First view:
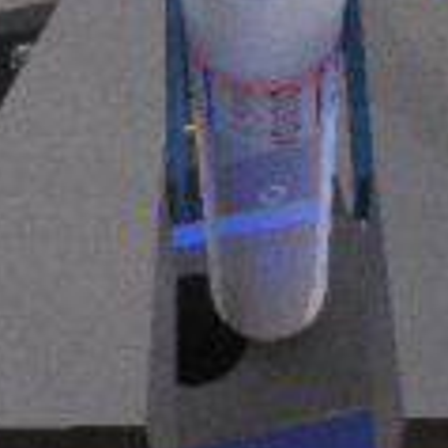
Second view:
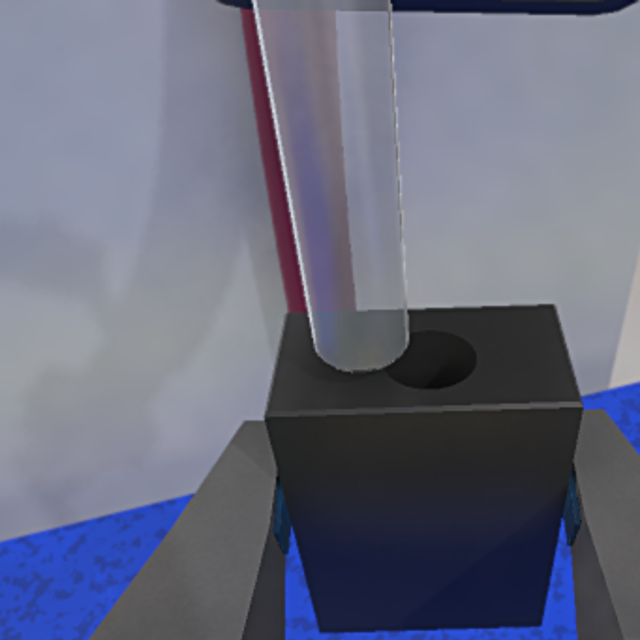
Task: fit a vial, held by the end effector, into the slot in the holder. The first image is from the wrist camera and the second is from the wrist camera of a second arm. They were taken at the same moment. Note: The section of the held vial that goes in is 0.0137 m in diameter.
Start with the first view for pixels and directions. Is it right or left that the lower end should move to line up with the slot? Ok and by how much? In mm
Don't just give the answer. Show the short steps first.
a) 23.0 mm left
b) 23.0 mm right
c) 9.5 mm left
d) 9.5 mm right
Lower end at [268, 288], slot at [193, 328]
Gap along the axis ≈ 4.0 mm
Pushed straight in, it lands at [268, 301]
Its miss has a component of 77.5 px right
Scale that way ≈ 8.14 px/mm
Offset = 77.5 / 8.14 = 9.5 mm
Answer: c
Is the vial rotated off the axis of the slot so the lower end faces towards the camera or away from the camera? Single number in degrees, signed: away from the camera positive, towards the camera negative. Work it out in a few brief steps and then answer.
Lower end at [268, 288]
50 mm back along its center line: [264, 63]
If it were straight, that would be at [262, 69]
The difference has a component of 5.8 px away from the camera
At about 9.41 px/mm, that's 5.8 / 9.41 = 0.6 mm
Its tail end leans asin(0.6 / 50) = 1° that way, so its lower end points towards the camera
Answer: -1
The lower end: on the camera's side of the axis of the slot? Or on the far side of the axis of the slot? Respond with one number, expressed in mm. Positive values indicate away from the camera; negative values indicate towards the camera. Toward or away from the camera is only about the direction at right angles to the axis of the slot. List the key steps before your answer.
The first view: lower end at [268, 288], slot at [193, 328]
The second view: lower end at [362, 345], slot at [429, 358]
Let g be the gap along the axis, d the offset away from the first view's camera, and s the offset to the right in the first view
s ≈ 9.5 mm
In the first view it looks 3.3 mm out along the axis: 0.37 g + 0.93 d - 0.07 s = 3.3
In the second view it looks 2.2 mm out along the axis: 0.79 g - 0.61 d + 0.07 s = 2.2
Solving: g = 4.0 mm, d = 2.7 mm
Answer: 2.7
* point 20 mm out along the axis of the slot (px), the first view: [183, 260]
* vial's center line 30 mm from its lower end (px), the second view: [337, 134]
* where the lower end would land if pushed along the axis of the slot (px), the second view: [364, 367]
